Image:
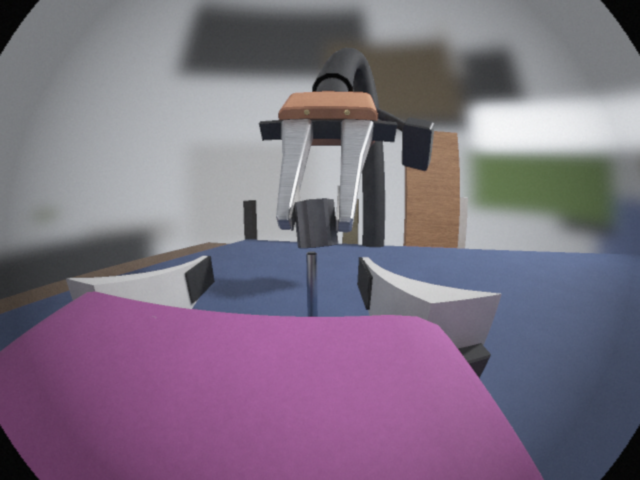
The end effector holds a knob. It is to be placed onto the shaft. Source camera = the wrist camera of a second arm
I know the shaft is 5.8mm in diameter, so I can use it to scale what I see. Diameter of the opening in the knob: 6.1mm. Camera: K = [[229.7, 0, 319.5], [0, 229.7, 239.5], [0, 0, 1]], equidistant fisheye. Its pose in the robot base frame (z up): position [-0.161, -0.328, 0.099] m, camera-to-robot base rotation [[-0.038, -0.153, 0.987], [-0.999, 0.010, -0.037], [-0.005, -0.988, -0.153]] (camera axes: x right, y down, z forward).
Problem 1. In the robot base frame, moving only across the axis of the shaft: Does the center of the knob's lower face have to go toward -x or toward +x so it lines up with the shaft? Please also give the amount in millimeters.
Hard to tell from this view: probably between 9.0 mm -x and 2.0 mm +x. I'd look again from closer, or from another side.

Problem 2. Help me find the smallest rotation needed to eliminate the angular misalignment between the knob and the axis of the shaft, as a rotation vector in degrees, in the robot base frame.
[5, -7, 0]

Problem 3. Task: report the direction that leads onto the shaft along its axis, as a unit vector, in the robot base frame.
[0.00, 0.00, -1.00]

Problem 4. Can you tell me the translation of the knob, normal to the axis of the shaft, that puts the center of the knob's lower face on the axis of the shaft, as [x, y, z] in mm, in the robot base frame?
[-0.5, 3.4, 0.0]

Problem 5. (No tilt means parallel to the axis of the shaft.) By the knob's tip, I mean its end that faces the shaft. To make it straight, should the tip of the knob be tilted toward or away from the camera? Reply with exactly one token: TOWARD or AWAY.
AWAY

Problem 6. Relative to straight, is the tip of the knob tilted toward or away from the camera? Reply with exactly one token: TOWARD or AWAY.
TOWARD

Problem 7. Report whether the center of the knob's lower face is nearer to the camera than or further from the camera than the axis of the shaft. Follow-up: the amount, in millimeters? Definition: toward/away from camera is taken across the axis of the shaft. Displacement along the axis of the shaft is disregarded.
Unclear from this view: probably between 2.0 mm nearer and 9.0 mm further. A closer look or another angle would help.
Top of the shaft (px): (311, 252)
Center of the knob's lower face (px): (318, 246)
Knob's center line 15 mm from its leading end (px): (315, 217)
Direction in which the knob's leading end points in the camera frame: [0.10, 0.99, 0.03]
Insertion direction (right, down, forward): [0.00, 0.99, 0.15]
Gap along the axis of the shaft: 3.0 mm
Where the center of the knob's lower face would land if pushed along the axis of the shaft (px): (318, 251)
